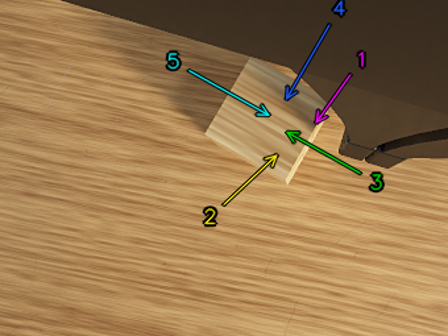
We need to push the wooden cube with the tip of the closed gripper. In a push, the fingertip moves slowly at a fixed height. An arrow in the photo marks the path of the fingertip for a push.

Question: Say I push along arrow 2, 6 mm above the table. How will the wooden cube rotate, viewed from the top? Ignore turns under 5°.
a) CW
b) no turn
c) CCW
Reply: c
